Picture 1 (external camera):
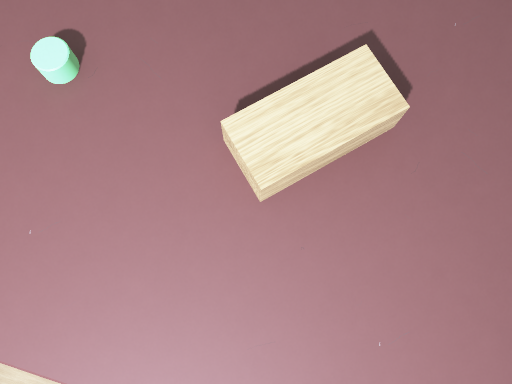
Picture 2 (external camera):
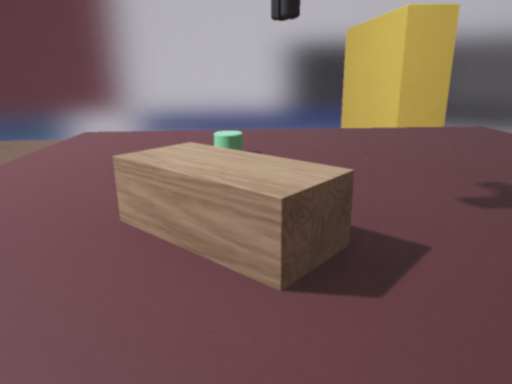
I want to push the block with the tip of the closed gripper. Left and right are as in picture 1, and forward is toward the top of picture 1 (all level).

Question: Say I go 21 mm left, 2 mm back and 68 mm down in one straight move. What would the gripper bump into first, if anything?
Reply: Nothing
